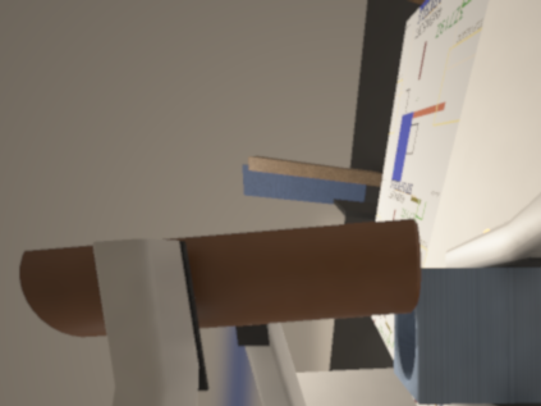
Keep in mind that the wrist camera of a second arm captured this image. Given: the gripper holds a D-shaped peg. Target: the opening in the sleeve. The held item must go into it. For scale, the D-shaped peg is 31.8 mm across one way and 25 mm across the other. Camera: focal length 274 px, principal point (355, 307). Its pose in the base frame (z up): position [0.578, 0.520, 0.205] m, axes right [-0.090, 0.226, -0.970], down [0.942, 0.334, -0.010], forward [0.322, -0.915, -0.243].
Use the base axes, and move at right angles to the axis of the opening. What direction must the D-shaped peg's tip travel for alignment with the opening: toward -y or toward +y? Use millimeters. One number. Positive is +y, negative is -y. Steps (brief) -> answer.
Move toward the bottom of the picture ≈ 23.1 mm, along [0.95, 0.30, -0.02]
Move further from the camera ≈ 15.9 mm, along [0.29, -0.93, -0.21]
y: 23.1 × 0.3 + 15.9 × -0.93 = -7.9 mm
=> -7.9
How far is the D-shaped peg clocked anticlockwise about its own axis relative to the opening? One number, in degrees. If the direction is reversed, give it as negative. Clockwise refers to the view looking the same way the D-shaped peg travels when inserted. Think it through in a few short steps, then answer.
Across its tip, its midline runs from (408, 215) to (411, 296)
Matched to the opening, that would run from (406, 217) to (412, 296)
So it's rolled about 11° clockwise
=> -11
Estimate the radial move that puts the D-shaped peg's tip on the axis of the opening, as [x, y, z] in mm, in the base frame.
[26.6, -7.8, -3.8]
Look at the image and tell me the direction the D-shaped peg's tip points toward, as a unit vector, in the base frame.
[-0.17, 0.22, -0.96]
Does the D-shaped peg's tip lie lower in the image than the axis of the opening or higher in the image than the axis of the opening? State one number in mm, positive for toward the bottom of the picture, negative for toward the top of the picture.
-23.1
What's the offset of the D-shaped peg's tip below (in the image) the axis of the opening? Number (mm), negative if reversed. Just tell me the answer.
-23.1
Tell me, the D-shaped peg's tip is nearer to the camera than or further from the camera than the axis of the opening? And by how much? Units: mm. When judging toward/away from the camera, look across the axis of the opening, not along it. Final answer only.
nearer, 15.9 mm
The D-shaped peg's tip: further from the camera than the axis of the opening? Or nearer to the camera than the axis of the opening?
nearer
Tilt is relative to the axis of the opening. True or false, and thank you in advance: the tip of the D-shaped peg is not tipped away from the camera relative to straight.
True
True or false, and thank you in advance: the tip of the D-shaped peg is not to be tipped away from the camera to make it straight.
False
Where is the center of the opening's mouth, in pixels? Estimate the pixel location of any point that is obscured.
(403, 331)
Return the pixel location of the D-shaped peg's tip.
(409, 257)
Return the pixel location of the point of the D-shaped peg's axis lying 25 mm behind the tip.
(322, 264)
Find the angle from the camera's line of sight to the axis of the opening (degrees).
78°
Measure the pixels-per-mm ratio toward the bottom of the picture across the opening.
2.9
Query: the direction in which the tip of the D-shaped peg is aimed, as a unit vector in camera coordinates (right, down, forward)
[1.00, -0.08, -0.03]
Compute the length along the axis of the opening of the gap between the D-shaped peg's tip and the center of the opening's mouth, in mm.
1.5 mm
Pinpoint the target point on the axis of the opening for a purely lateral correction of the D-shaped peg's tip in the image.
(399, 331)
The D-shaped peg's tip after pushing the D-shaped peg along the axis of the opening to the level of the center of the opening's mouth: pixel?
(414, 257)
